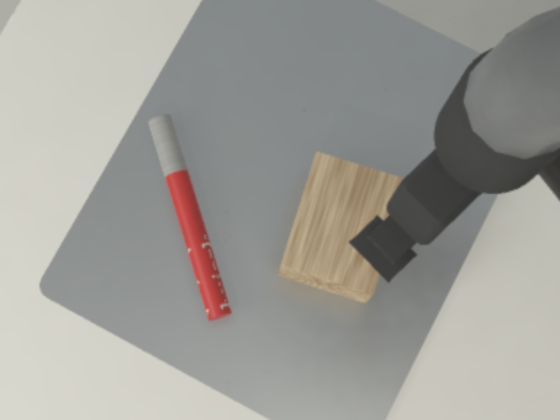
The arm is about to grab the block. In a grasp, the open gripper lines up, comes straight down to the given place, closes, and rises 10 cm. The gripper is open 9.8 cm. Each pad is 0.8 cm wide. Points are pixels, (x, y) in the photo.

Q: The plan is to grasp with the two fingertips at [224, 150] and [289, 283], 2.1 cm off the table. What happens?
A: A finger catches its edge, and pushes it aside.
